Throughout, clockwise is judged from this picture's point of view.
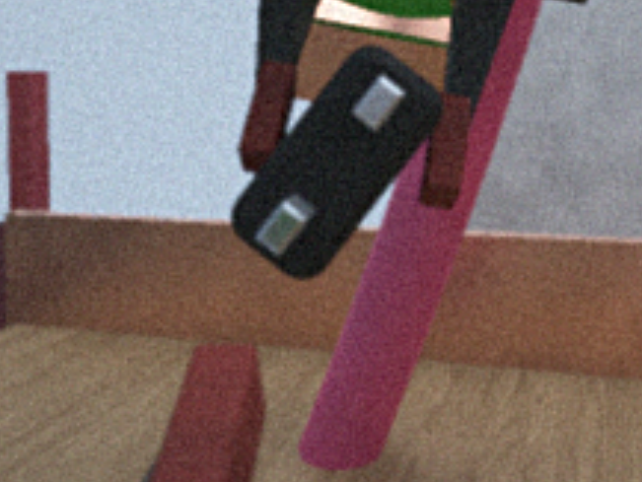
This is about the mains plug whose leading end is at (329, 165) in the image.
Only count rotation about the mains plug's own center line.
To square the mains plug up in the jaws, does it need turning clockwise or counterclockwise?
counterclockwise

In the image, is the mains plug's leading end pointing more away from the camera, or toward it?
toward
